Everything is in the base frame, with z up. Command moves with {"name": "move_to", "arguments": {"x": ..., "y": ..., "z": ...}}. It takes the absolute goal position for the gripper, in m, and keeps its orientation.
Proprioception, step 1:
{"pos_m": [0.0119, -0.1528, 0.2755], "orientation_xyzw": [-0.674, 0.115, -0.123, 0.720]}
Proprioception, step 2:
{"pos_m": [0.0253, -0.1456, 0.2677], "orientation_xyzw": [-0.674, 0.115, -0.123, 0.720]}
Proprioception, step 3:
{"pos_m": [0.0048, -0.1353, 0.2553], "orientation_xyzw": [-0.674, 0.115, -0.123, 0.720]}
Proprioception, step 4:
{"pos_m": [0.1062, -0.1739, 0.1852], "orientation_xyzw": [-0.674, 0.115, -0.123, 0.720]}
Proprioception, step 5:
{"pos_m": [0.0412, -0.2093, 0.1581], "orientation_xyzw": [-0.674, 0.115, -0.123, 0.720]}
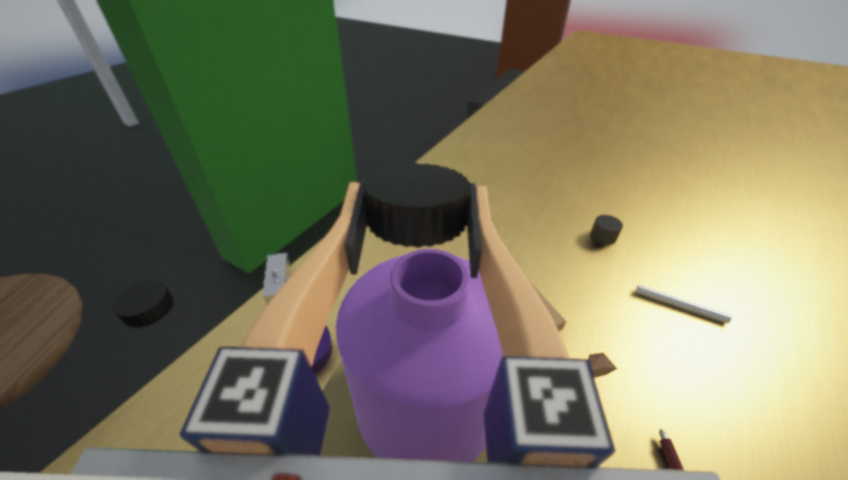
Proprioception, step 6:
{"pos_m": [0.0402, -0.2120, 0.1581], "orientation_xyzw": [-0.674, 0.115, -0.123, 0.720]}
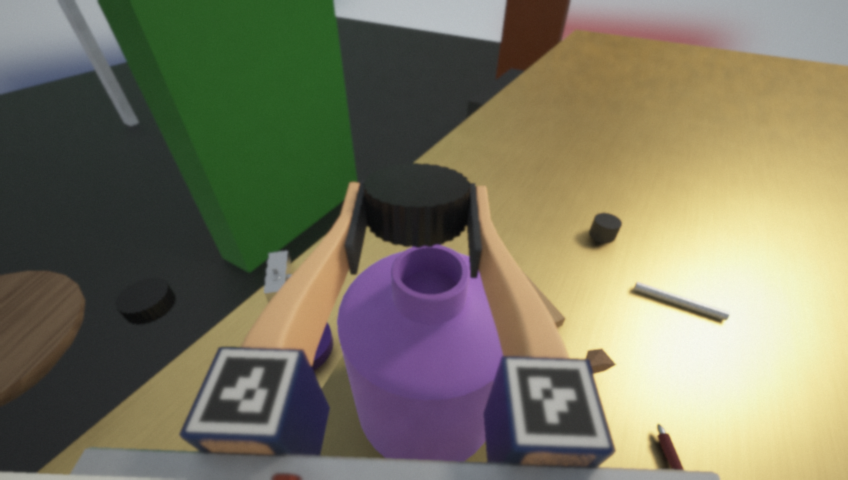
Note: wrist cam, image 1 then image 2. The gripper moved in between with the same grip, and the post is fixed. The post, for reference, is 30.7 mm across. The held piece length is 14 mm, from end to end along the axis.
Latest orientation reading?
[-0.674, 0.115, -0.123, 0.720]

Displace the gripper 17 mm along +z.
{"name": "move_to", "arguments": {"x": 0.0402, "y": -0.2120, "z": 0.1751}}

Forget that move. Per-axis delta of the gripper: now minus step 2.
[0.0149, -0.0664, -0.1096]

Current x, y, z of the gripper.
[0.0402, -0.2120, 0.1581]
